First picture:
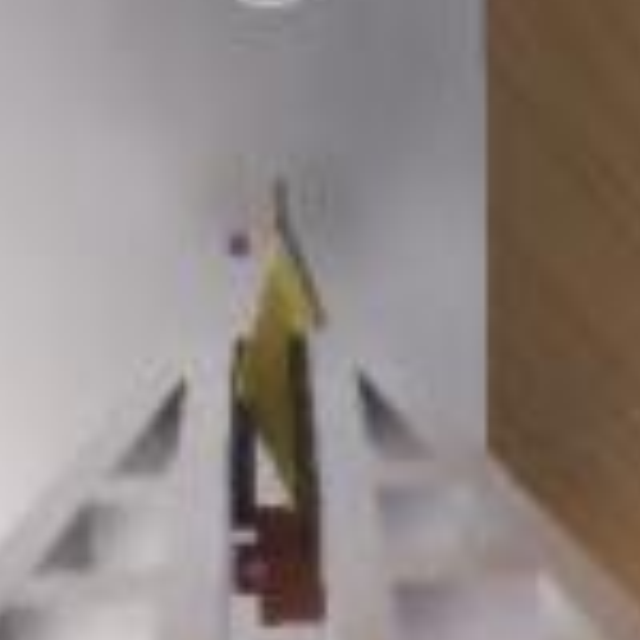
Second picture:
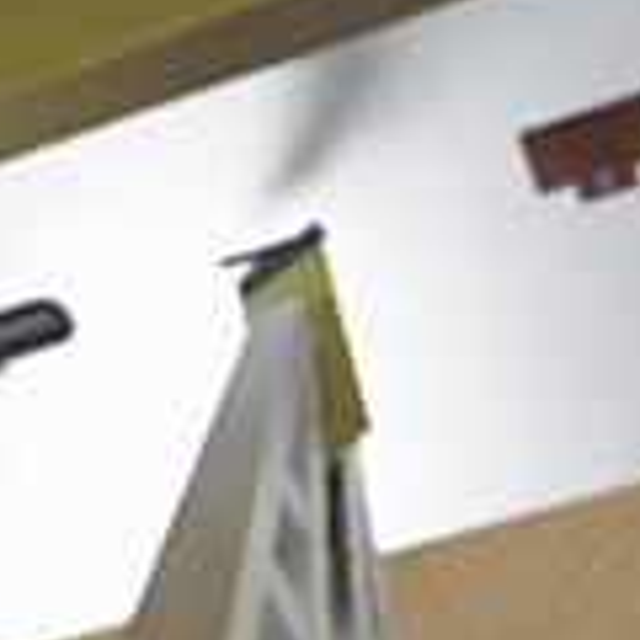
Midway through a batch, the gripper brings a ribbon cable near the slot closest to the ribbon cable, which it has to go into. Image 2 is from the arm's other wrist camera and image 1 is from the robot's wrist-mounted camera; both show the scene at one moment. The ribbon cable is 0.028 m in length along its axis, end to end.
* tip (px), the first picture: (303, 267)
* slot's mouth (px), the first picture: (282, 243)
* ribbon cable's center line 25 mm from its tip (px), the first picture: (270, 422)
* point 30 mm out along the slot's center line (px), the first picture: (289, 379)
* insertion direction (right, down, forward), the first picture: [-0.08, -0.31, 0.95]
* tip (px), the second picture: (275, 249)
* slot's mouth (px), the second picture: (271, 248)
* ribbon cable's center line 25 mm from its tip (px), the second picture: (317, 436)
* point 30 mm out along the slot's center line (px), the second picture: (262, 454)
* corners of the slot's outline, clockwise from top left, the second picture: (216, 261), (323, 226), (328, 236), (221, 271)
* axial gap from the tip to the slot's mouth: 3 mm
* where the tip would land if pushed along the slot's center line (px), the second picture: (276, 231)
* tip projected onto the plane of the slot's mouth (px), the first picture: (302, 255)
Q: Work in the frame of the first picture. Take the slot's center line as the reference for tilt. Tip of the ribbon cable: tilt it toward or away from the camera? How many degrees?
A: Away, 6.6°
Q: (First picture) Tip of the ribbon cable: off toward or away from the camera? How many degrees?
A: Toward, 6.6°
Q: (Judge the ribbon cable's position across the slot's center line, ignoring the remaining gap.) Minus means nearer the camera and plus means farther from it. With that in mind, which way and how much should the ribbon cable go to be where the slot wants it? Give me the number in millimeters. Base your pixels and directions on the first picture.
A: -1 mm
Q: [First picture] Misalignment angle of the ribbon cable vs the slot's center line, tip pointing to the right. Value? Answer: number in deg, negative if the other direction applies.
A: 7.3
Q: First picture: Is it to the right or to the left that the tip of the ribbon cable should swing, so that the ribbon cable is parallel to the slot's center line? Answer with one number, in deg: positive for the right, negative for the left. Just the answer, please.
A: -7.3
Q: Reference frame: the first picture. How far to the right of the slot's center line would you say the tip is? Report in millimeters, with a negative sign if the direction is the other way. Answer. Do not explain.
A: 2
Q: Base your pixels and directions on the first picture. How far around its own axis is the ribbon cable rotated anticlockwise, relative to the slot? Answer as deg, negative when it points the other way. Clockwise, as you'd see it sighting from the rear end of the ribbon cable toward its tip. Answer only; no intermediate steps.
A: 17.6
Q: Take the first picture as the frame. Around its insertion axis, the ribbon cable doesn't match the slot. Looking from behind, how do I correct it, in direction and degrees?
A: Clockwise by 17.6°
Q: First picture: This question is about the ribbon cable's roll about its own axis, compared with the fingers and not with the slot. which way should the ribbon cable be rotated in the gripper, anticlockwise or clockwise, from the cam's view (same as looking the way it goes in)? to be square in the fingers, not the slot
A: clockwise
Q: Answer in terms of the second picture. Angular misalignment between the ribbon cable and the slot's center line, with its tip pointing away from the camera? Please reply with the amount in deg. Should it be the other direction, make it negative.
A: -3.8
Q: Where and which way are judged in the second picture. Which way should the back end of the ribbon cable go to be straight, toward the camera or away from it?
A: Toward the camera, by 3.8°.
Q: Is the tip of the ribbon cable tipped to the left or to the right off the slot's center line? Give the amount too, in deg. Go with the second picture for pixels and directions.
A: left, 9.0°
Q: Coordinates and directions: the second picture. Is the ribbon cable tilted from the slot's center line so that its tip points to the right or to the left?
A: left
